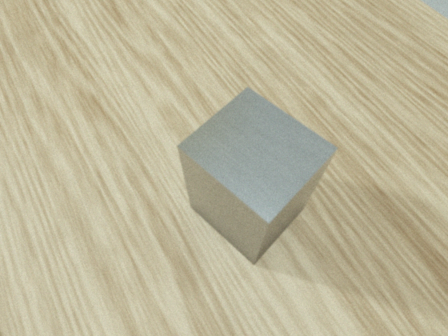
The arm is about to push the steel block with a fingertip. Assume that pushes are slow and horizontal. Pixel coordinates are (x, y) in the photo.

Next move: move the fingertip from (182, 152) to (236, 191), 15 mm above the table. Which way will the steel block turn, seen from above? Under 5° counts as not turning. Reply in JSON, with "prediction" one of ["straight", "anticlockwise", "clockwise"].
{"prediction": "straight"}
